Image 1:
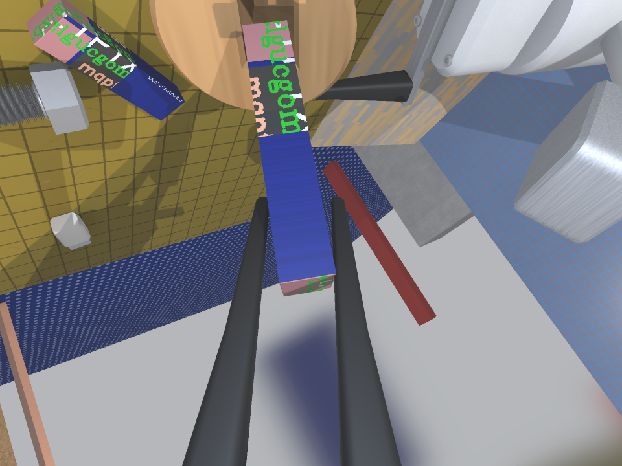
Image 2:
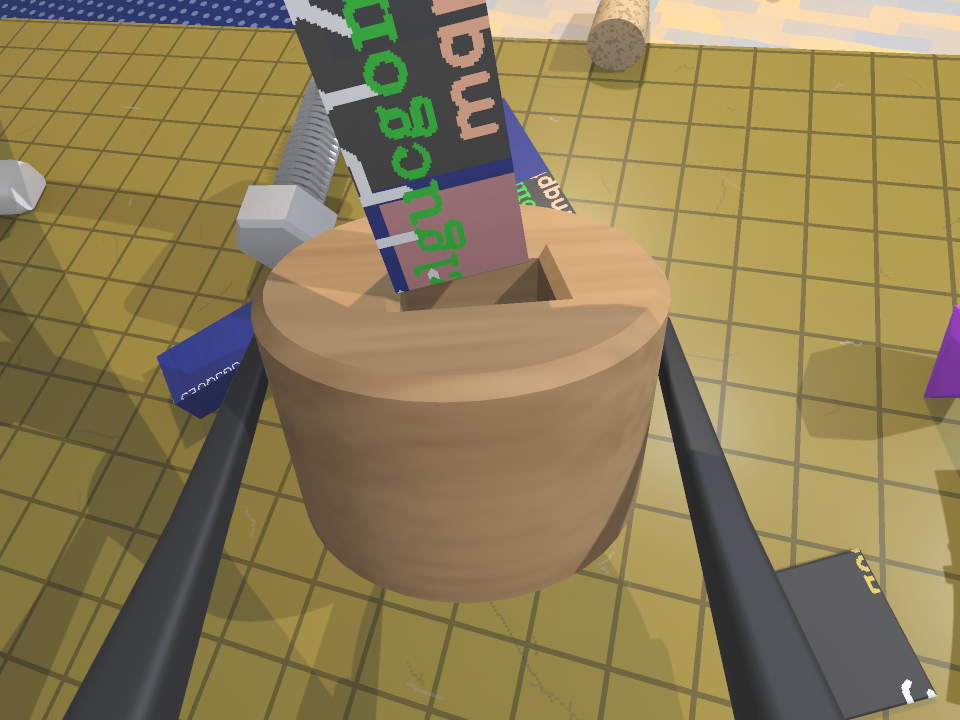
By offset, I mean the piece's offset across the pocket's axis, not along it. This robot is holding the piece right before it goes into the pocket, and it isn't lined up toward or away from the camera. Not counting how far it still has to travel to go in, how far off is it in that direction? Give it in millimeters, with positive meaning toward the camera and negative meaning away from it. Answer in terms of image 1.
-2.5 mm
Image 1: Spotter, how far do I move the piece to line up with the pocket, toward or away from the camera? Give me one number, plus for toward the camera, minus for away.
+2.5 mm
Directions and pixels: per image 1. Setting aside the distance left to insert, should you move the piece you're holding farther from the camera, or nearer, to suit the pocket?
Nearer
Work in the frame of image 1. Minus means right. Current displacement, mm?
-0.6 mm
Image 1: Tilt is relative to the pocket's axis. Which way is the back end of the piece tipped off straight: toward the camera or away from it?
The back end is tipped away from the camera.
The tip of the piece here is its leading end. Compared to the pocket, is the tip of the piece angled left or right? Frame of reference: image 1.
Left.
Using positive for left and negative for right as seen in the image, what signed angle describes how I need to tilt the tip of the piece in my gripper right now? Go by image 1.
-12°
